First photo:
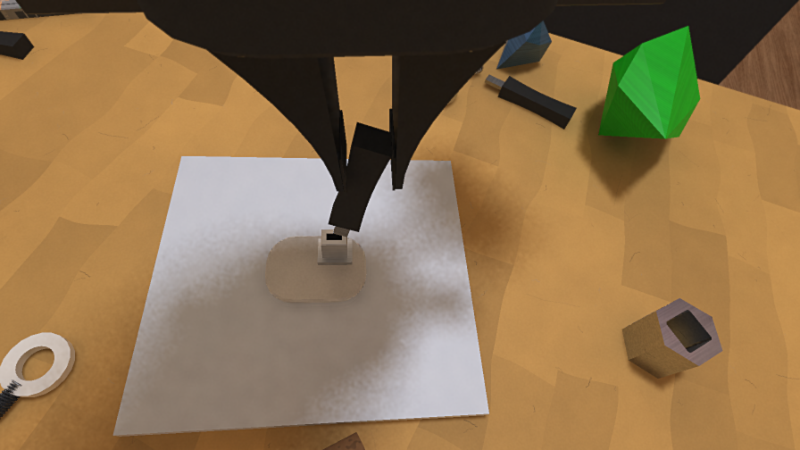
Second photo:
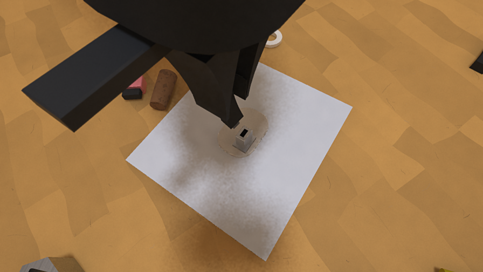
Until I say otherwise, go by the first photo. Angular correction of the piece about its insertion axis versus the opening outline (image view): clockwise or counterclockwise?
counterclockwise
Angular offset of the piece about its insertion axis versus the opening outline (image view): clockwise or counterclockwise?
clockwise
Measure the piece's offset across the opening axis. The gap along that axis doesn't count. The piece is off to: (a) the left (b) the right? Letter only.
b
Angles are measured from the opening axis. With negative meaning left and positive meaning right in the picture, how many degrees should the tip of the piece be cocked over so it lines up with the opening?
10°
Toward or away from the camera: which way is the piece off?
Toward the camera
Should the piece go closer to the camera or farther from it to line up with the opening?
Farther
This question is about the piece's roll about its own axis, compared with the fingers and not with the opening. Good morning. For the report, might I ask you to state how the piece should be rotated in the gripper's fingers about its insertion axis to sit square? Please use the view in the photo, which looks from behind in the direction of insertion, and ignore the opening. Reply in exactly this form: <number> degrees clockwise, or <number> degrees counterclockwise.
11 degrees counterclockwise
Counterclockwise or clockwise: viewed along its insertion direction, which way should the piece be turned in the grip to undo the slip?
It should be turned counterclockwise in the grip.
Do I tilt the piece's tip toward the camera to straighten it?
Yes.
